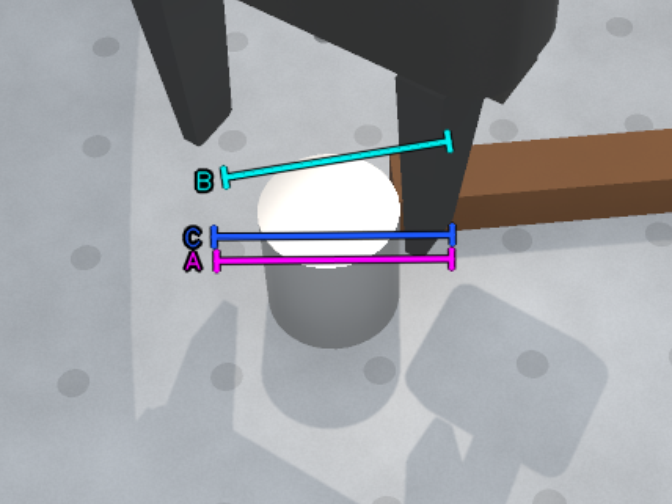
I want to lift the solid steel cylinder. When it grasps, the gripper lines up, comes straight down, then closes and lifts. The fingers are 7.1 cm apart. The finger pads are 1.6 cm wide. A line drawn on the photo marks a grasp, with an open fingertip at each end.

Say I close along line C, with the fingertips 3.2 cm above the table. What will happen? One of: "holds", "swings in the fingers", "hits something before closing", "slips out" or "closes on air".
holds
